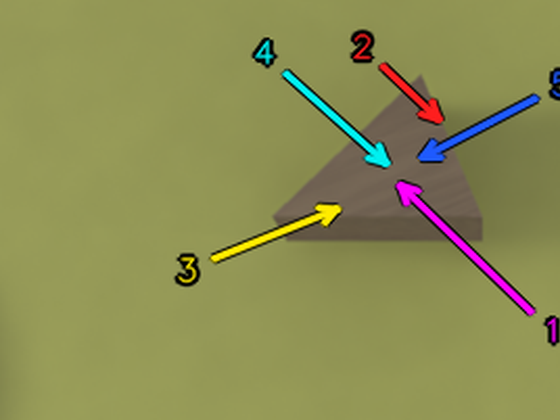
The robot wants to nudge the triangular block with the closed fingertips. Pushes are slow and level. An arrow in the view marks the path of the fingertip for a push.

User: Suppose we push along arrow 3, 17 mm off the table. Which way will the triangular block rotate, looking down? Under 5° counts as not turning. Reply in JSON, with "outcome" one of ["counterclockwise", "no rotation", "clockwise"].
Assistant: {"outcome": "no rotation"}
